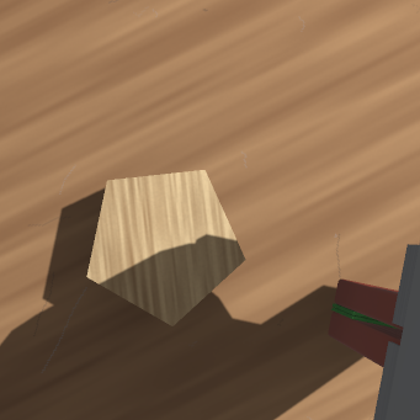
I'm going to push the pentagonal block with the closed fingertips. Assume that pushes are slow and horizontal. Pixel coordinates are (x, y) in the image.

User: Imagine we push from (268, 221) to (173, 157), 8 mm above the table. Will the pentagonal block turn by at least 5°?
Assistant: Yes
